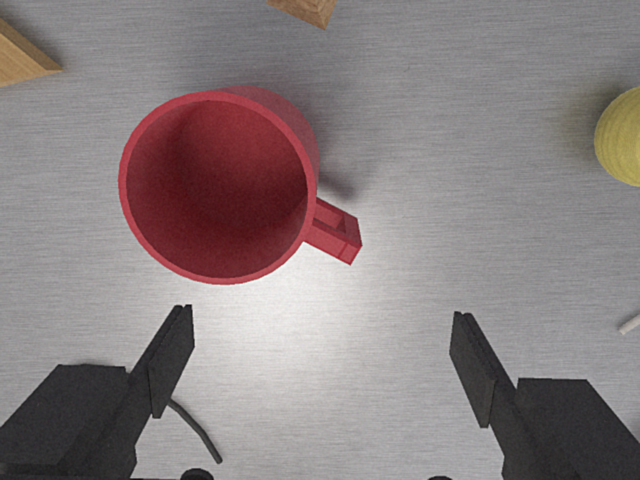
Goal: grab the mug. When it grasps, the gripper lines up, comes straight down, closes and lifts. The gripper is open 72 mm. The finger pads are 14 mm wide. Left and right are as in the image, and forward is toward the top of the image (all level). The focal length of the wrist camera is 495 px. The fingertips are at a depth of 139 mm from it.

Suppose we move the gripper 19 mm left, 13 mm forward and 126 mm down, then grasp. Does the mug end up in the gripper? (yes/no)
yes

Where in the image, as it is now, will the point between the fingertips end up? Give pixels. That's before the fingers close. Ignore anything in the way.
(289, 184)

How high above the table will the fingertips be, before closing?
42 mm
